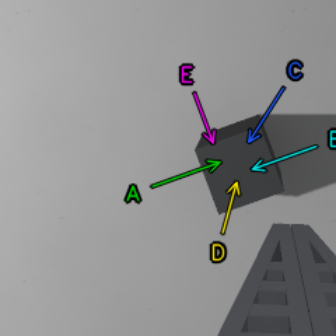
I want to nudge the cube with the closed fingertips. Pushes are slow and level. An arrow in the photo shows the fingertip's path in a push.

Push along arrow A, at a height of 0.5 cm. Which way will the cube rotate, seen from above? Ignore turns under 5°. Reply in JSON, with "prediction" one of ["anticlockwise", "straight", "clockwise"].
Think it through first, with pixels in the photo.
The push goes from (152, 186) to (219, 162).
In the photo, it goes mostly right.
The center of mass is at (240, 161). Projected to the push's height, it's at (241, 154).
The push's line passes through the center of mass.
Pushing right, through the center of mass, slides it with almost no turn.
Answer: {"prediction": "straight"}
